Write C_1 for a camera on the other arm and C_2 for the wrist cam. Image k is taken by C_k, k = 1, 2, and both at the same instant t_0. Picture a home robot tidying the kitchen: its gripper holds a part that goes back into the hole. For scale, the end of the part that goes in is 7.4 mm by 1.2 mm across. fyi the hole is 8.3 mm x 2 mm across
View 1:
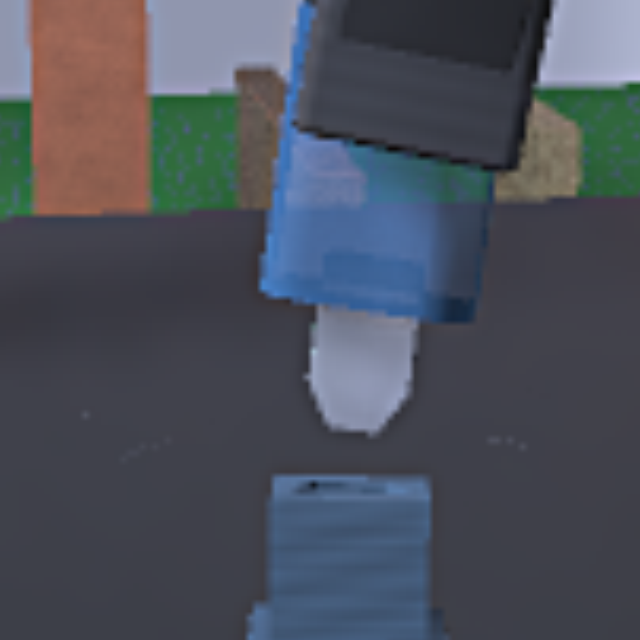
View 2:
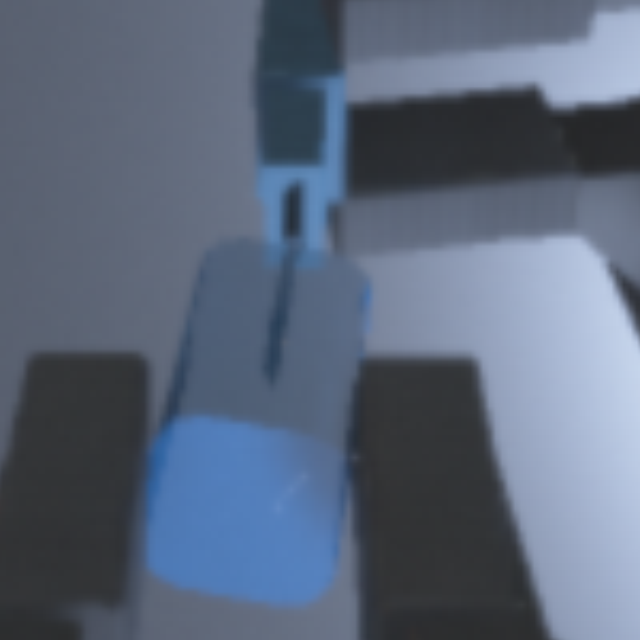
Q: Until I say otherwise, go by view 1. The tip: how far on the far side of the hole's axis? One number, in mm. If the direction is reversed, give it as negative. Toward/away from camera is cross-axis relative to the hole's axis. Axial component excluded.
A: 0.0
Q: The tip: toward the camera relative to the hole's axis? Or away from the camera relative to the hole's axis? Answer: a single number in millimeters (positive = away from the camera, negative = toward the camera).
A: 0.0
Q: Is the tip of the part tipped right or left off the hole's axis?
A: Left
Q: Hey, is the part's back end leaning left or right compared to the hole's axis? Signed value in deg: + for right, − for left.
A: 6.5
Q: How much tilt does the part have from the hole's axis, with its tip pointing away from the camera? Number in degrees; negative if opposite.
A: -3.6
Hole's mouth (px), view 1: (350, 487)
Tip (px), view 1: (352, 429)
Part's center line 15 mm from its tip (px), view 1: (381, 225)
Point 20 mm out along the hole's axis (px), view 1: (357, 216)
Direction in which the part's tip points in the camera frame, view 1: [-0.14, 0.99, 0.05]
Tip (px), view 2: (291, 251)
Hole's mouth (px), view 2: (293, 217)
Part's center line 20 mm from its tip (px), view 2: (262, 412)
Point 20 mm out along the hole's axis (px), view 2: (282, 392)
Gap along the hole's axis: 4.4 mm
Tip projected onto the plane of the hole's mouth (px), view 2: (294, 216)
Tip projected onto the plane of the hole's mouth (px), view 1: (351, 488)
